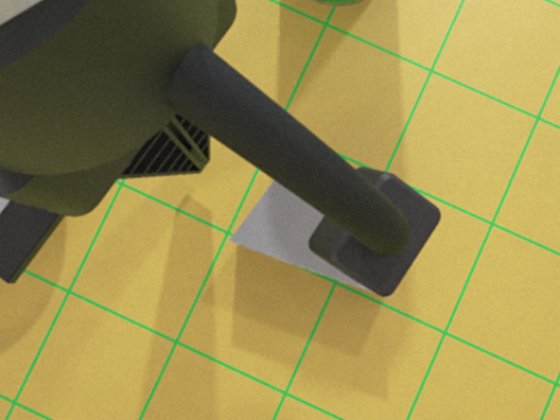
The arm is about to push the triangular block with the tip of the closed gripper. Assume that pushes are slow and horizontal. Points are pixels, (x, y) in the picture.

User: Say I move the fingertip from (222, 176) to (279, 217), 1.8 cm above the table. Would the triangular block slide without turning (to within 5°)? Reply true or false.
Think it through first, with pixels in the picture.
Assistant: In the picture, it goes mostly right.
The center of mass is at (303, 235).
The push's line passes through the center of mass.
Pushing right, through the center of mass, slides it with almost no turn.
Answer: true
